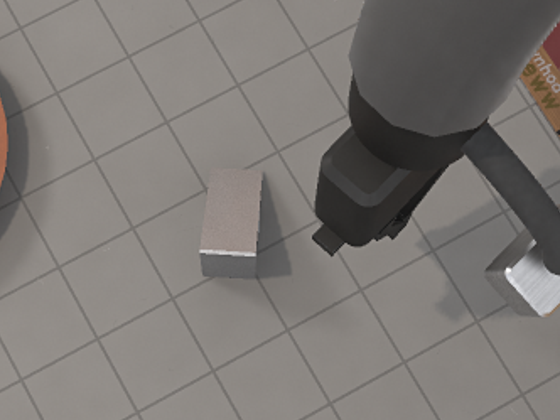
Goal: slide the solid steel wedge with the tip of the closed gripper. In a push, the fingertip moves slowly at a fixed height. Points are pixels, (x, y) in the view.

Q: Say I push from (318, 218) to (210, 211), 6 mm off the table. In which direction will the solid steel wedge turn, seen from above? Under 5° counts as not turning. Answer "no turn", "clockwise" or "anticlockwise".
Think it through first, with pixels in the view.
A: In the view, it goes mostly left.
The center of mass is at (231, 231).
The push's line passes above the center of mass.
Pushing left, above the center of mass, turns it counterclockwise.
Answer: anticlockwise
